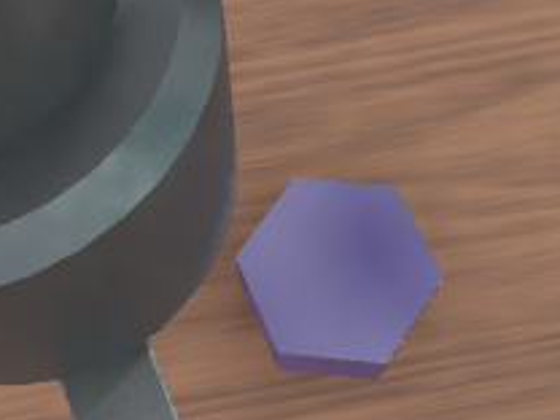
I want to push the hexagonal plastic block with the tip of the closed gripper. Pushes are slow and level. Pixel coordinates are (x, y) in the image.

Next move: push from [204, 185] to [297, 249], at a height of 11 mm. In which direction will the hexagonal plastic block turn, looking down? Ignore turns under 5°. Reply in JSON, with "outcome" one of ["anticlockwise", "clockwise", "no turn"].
{"outcome": "no turn"}
